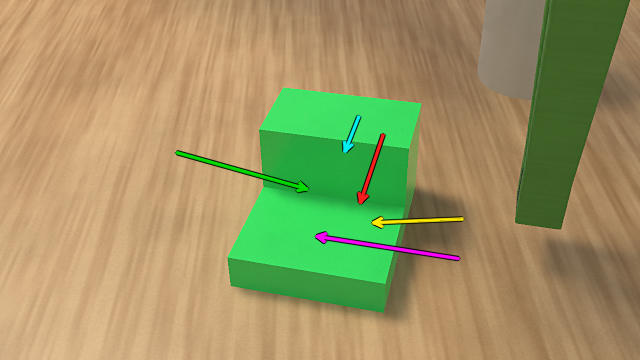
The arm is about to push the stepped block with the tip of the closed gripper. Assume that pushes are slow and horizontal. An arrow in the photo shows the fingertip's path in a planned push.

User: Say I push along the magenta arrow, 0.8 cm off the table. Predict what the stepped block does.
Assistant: It slides, and turns clockwise by about 35° (seen from above).
